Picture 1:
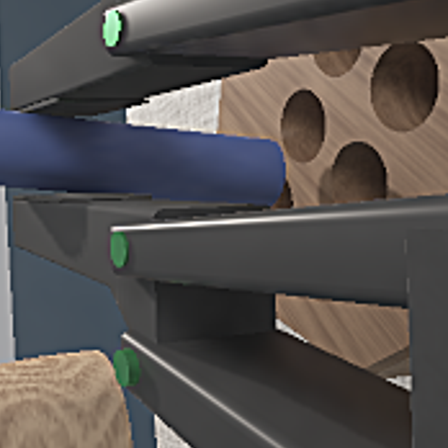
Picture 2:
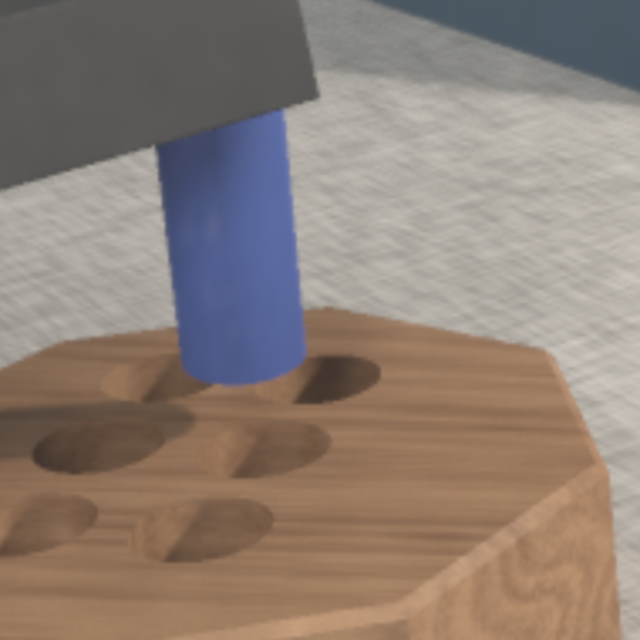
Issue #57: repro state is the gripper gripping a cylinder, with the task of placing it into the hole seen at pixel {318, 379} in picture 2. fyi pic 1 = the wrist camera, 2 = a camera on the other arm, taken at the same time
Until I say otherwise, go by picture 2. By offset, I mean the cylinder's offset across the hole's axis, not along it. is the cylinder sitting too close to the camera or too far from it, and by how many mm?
too close to the camera, 9.3 mm
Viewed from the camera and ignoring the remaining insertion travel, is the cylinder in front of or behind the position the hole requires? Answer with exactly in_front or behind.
in_front
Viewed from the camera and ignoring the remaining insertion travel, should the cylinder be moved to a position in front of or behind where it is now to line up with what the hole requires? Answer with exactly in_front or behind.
behind
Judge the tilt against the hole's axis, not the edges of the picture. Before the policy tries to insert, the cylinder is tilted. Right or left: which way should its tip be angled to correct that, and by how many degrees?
Right, 1.8 degrees
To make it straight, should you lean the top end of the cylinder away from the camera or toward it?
away
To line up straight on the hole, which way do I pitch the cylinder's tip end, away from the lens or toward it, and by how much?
Toward the lens, 6.2°
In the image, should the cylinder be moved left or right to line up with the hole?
Right
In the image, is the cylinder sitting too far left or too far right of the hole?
Left
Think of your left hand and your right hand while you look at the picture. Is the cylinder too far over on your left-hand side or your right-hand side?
It's too far over on the left-hand side.
